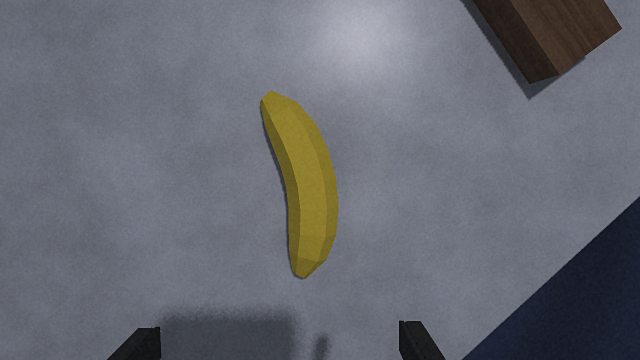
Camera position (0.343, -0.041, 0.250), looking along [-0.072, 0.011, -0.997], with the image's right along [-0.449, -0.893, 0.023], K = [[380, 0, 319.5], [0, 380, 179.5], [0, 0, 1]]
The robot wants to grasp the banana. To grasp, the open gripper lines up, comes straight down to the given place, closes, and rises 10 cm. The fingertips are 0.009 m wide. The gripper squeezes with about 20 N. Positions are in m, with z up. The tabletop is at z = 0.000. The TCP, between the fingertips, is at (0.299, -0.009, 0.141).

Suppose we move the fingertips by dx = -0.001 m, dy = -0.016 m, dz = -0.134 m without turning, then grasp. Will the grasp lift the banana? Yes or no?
Yes
